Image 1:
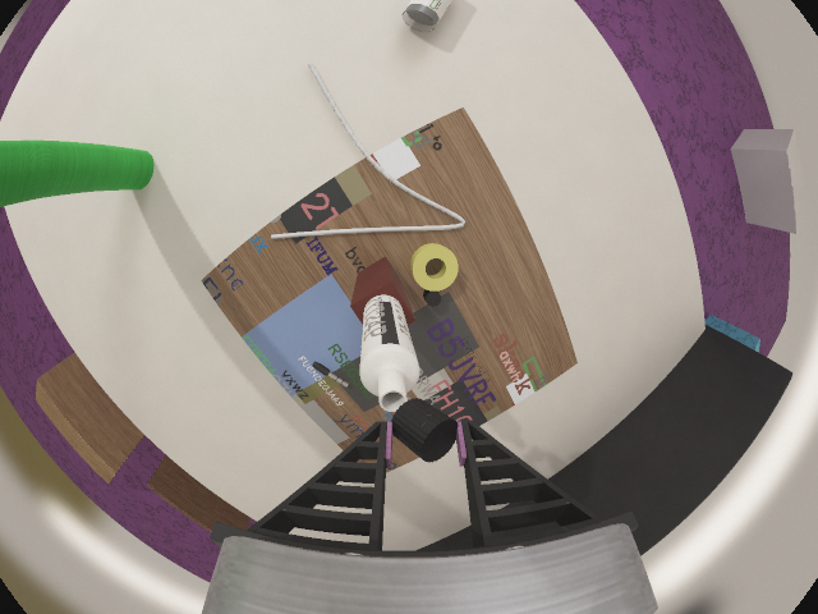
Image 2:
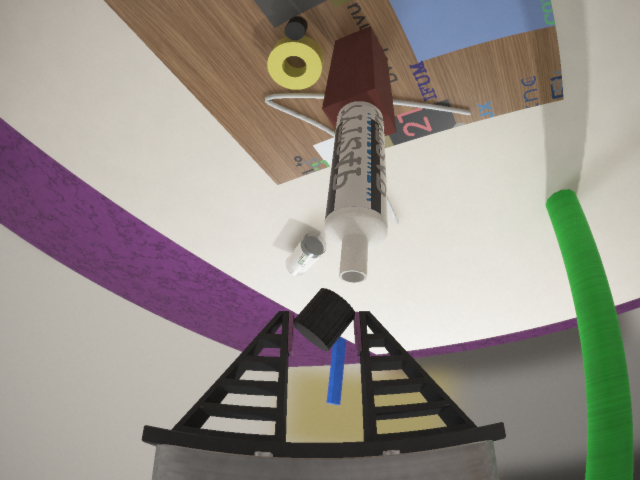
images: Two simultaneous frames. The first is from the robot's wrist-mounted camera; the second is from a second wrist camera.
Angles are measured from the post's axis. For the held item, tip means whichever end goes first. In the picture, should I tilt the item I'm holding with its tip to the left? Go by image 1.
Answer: No
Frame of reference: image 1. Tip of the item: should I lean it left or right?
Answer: Right.
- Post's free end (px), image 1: (393, 401)
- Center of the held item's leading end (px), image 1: (409, 418)
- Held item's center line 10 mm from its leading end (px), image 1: (426, 431)
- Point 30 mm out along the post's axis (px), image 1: (399, 453)
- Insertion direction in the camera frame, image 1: [-0.11, -0.31, 0.94]
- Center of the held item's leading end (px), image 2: (337, 303)
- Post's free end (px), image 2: (353, 277)
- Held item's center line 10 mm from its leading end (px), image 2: (321, 322)
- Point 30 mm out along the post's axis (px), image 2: (347, 348)
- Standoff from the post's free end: 12 mm
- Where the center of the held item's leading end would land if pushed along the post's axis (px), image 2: (340, 276)
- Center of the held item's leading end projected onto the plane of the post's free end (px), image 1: (406, 400)
